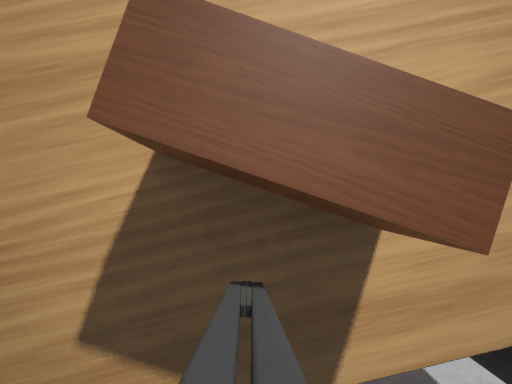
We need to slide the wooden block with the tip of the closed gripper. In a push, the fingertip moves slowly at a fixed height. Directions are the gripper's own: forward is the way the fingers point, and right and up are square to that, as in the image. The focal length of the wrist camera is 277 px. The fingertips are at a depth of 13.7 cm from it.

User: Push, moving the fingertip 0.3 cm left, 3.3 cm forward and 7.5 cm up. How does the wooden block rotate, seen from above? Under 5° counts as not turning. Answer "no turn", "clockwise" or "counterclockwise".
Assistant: clockwise

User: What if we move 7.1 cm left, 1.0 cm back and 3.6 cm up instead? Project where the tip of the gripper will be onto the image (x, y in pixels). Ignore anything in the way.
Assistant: (71, 230)

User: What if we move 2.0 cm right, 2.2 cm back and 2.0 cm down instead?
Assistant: (287, 356)

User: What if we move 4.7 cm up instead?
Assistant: (248, 201)

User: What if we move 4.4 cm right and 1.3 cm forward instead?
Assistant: (328, 272)
